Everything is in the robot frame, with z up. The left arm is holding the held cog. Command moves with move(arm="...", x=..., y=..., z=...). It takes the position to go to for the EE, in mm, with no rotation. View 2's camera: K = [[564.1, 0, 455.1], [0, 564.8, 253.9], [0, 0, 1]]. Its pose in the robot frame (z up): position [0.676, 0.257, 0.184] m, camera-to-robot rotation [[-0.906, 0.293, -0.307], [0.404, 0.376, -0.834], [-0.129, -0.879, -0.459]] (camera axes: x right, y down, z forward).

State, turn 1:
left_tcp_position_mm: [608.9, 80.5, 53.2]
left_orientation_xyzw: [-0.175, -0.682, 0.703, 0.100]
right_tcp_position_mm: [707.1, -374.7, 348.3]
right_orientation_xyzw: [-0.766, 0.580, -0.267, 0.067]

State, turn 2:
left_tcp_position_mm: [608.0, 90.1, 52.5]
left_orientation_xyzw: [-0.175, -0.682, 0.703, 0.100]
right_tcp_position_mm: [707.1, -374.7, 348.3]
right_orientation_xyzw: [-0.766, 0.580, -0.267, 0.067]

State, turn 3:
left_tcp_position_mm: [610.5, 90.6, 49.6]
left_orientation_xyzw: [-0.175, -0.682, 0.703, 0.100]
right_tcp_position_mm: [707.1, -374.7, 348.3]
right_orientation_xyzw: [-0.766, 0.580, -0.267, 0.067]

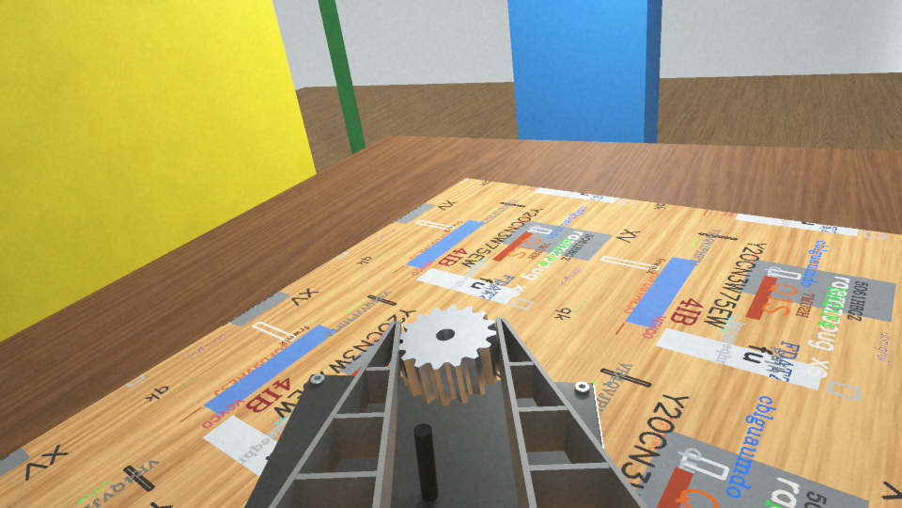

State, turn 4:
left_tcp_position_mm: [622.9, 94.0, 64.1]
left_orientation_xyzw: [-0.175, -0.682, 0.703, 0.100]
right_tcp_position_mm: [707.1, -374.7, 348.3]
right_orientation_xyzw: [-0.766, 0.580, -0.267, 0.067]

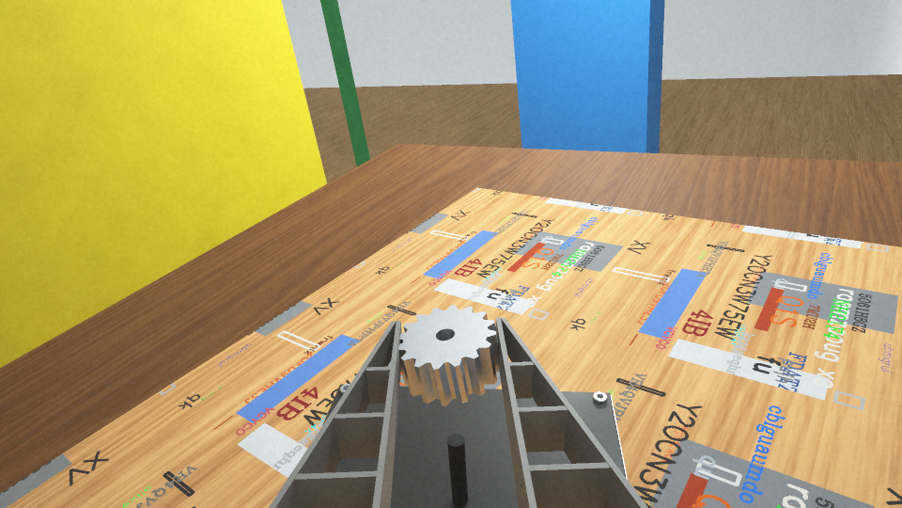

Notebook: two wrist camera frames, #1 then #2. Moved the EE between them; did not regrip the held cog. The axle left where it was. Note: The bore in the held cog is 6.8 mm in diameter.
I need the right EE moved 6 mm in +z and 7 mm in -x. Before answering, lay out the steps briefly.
Now at [707.1, -374.7, 348.3]
Move by [-7.0, 0.0, 6.0]
x: 707.1 - 7.0 = 700.1
y: -374.7 + 0.0 = -374.7
z: 348.3 + 6.0 = 354.3
Answer: move(arm="right", x=700.1, y=-374.7, z=354.3)
